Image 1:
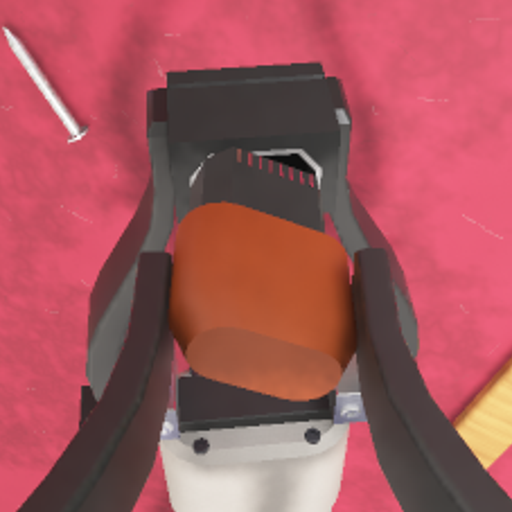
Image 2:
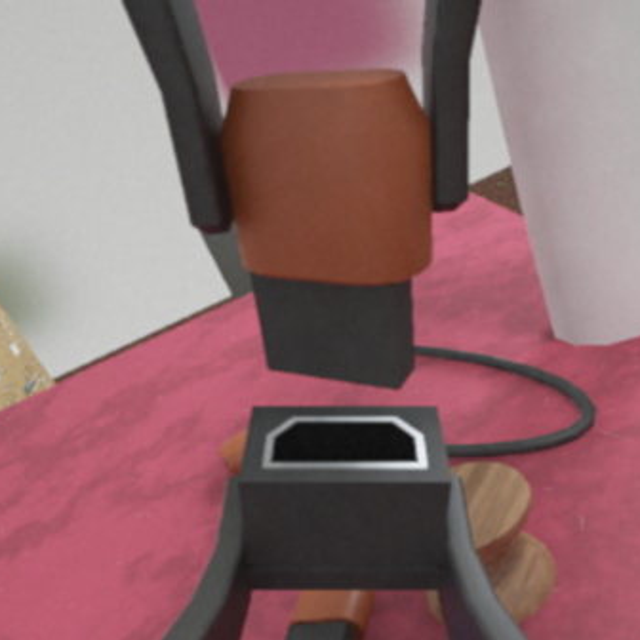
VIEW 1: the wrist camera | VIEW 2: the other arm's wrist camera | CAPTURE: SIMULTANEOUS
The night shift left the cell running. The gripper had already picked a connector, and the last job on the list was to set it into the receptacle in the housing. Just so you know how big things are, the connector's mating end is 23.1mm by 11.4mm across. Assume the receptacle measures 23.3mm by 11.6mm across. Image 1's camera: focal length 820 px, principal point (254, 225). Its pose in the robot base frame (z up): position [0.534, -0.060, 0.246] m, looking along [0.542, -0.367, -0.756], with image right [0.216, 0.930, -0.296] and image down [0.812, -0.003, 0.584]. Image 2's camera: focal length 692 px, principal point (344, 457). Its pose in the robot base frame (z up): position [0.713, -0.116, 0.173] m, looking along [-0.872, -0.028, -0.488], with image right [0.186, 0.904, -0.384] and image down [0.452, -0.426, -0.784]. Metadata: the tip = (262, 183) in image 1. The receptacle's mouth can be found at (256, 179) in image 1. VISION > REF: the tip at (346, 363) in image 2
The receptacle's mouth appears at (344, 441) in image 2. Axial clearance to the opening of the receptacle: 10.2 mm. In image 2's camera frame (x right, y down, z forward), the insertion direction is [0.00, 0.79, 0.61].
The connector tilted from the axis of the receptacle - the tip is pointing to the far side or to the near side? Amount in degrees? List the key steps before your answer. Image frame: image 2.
If it were straight, the connector would be seen about 60° from end-on
It's seen about 61° from end-on
Its tail end leans 61 - 60 = 1° to the far side, so its tip points to the near side
=> 1 degree to the near side

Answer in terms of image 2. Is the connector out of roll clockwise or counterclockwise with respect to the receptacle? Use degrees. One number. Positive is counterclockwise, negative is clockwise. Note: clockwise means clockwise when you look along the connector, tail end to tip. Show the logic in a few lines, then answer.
Across its tip, its midline runs from (284, 354) to (413, 373)
Matched to the receptacle, that would run from (275, 369) to (417, 357)
So it's rolled about 25° clockwise
=> -25

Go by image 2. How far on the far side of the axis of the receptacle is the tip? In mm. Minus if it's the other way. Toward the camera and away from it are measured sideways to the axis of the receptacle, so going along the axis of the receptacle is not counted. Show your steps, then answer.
Image 2: tip at (346, 363), receptacle at (344, 441)
Image 1: tip at (262, 183), receptacle at (256, 179)
Let g be the gap along the axis, d the offset away from image 2's camera, and s the offset to the right in image 2
s ≈ 0.2 mm
In image 2 it looks 12.6 mm out along the axis: 0.8 g + 0.59 d = 12.6
In image 1 it looks 0.9 mm out along the axis: 0.64 g - 0.76 d + 0.08 s = 0.9
Solving: g = 10.2 mm, d = 7.5 mm
=> 7.5
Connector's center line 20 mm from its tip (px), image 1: (263, 261)
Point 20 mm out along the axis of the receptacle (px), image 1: (267, 251)
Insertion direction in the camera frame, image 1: [-0.10, -0.68, 0.73]
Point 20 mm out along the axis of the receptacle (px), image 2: (344, 330)
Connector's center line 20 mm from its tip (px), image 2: (333, 242)
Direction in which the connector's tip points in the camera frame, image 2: [0.09, 0.80, 0.59]
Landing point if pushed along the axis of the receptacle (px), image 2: (346, 415)
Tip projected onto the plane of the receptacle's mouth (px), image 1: (256, 149)

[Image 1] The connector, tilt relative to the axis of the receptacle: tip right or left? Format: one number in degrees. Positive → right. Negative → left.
5

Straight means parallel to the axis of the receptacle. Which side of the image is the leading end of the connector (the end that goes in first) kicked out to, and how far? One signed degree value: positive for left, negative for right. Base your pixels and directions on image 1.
-5°

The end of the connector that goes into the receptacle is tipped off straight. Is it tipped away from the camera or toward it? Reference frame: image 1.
away

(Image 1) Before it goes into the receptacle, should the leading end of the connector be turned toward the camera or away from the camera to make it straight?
toward
